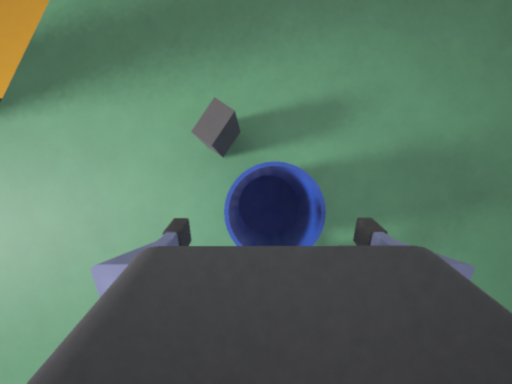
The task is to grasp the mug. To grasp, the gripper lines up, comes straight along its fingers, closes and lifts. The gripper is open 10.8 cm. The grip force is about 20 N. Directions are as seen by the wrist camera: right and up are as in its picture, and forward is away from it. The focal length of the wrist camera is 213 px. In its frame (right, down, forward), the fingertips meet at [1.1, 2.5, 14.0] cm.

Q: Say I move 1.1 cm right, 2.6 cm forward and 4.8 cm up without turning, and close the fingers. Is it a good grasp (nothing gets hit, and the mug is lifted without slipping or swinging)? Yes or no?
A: No

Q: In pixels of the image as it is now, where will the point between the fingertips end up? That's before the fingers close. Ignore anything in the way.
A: [283, 162]

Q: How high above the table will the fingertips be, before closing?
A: 9.6 cm

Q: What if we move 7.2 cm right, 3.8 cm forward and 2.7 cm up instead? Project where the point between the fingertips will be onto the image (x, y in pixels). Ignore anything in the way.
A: [355, 189]

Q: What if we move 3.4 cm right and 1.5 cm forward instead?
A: [317, 226]

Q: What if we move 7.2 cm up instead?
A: [272, 121]

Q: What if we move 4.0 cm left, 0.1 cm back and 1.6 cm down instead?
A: [211, 254]

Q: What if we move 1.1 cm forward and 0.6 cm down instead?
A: [271, 235]

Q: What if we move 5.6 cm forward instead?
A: [267, 218]

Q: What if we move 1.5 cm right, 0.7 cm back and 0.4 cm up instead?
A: [296, 225]

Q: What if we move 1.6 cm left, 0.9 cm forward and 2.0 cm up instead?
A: [247, 198]
